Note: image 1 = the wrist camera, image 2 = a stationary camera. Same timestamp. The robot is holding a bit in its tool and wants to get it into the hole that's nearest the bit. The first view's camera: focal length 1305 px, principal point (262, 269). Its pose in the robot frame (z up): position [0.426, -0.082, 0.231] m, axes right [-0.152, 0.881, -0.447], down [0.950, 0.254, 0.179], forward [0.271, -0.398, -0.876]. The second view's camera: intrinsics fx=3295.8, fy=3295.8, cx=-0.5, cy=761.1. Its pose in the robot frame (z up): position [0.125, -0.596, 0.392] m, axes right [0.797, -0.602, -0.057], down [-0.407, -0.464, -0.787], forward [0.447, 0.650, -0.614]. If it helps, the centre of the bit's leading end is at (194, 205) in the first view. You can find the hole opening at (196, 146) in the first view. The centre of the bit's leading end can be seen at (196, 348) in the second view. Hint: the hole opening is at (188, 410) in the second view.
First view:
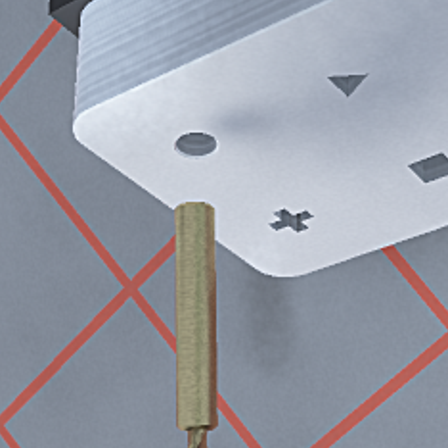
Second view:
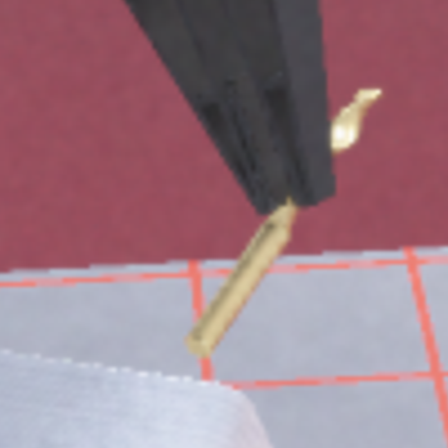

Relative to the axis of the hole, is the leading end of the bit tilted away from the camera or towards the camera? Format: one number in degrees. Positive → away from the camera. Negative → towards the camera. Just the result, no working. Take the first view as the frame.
-21
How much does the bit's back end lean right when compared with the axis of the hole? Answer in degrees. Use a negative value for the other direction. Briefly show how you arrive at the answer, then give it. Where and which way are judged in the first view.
Leading end at (194, 205)
30 mm back along its center line: (197, 408)
If it were straight, that would be at (192, 390)
The difference has a component of 4.8 px right
At about 7.08 px/mm, that's 4.8 / 7.08 = 0.7 mm
Its back end leans asin(0.7 / 30) = 1° that way, so its leading end points left
=> 1
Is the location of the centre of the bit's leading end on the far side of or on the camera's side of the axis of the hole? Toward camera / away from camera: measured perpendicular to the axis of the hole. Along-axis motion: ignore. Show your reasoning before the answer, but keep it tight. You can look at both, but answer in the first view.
The first view: leading end at (194, 205), hole at (196, 146)
The second view: leading end at (196, 348), hole at (188, 410)
Let g be the gap along the axis, d the offset away from the first view's camera, and s the offset to the right in the first view
s ≈ -0.2 mm
In the first view it looks 8.7 mm out along the axis: 0.82 g + 0.57 d = 8.7
In the second view it looks 11.8 mm out along the axis: 0.94 g - 0.2 d - 0.28 s = 11.8
Solving: g = 12.1 mm, d = -2.1 mm
=> camera's side
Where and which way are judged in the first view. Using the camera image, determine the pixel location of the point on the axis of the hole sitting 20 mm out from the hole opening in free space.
(195, 258)
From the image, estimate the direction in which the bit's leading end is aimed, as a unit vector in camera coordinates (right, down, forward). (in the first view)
[-0.02, -0.99, 0.15]
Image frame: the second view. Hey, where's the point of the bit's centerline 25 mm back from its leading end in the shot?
(257, 259)
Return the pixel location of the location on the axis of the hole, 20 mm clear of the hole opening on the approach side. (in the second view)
(214, 315)
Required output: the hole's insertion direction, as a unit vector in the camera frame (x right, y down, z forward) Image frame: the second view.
[-0.26, 0.94, -0.23]
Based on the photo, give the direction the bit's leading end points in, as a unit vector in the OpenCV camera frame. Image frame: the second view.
[-0.50, 0.75, -0.43]
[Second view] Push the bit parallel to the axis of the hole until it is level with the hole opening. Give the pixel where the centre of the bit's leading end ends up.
(181, 406)
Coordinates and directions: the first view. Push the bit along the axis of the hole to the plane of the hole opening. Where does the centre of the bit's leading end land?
(195, 138)
